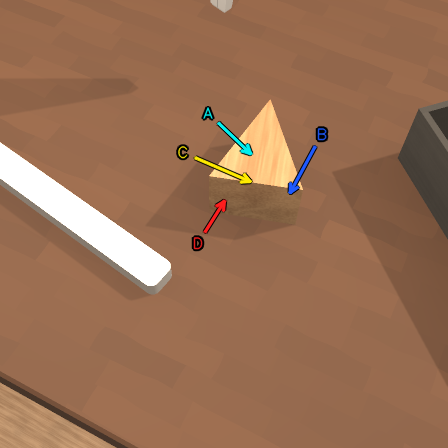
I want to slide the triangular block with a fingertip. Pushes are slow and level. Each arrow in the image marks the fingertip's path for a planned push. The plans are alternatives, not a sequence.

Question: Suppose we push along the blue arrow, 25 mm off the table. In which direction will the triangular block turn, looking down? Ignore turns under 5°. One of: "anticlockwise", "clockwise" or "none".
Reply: clockwise

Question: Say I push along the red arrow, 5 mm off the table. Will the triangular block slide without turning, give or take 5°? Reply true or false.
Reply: false

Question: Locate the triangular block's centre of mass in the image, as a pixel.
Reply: (258, 172)
